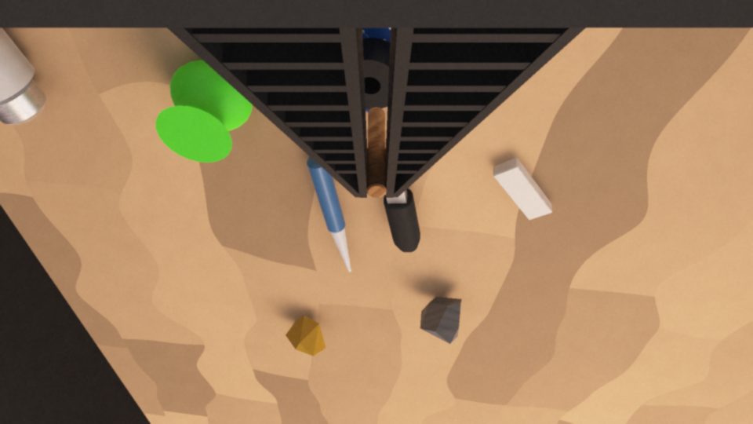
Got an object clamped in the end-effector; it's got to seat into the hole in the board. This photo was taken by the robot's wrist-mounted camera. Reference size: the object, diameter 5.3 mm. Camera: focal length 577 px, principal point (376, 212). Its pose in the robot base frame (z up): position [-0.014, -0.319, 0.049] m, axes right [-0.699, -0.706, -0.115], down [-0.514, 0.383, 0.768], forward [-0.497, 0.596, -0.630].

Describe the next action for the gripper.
Swing the object's rear end 6° to the left and 5° further from the camera, pivoting on its tip. Move the object 3.6 mm to the left and 1.8 mm further from the camera. Then guide it straight in.

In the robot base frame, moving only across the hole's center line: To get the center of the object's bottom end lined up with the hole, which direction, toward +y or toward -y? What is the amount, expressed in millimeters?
3.6 mm +y

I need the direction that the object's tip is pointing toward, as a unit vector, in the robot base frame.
[0.03, 0.13, -0.99]

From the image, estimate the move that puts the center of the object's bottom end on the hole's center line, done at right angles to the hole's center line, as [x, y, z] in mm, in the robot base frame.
[1.8, 3.6, 0.0]

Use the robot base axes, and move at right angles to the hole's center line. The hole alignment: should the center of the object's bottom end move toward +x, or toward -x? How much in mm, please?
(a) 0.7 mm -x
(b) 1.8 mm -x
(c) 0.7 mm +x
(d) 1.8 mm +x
d
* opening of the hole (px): (370, 85)
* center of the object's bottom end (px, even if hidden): (376, 113)
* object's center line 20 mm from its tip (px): (376, 156)
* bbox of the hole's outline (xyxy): [359, 76, 380, 94]
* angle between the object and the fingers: 60°
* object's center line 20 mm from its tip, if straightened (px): (368, 159)
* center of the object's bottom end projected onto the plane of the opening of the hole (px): (381, 83)
